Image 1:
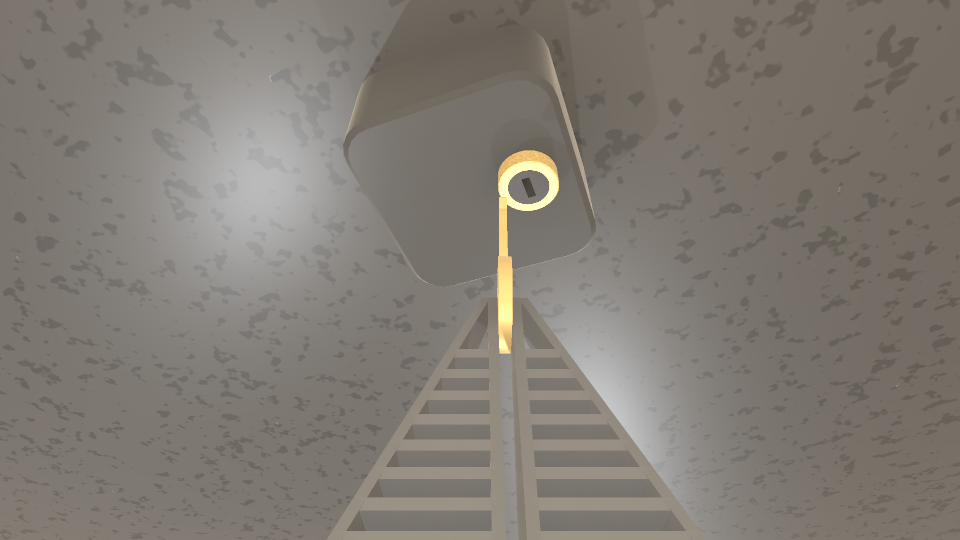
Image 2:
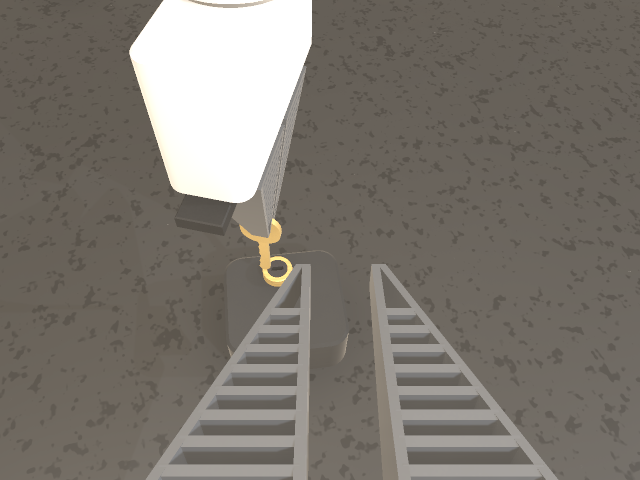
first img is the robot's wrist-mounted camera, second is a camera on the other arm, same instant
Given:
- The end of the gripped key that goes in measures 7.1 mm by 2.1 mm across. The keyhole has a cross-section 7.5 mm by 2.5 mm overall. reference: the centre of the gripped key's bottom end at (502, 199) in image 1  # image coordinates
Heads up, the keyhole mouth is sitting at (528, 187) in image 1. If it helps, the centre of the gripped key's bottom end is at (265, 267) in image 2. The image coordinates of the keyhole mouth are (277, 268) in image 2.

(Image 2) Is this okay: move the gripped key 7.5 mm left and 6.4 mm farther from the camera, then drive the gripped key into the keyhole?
Not yet. That move goes the wrong way. Twist the gripped key 20.0° counterclockwise, as seen from its rear end. Shift the gripped key 7.5 mm right and 6.4 mm farther from the camera. Then guide it straight in.
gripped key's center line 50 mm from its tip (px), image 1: (504, 331)
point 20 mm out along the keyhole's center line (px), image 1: (532, 228)
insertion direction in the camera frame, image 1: [0.00, -0.69, 0.72]
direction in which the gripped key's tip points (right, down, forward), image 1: [0.02, -0.70, 0.72]
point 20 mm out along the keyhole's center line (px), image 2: (276, 251)
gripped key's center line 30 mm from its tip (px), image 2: (262, 240)
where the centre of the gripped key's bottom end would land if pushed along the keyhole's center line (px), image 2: (266, 278)
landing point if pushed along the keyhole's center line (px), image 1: (501, 174)
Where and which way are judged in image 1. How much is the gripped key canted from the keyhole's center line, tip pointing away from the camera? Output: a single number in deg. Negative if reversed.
-0.4
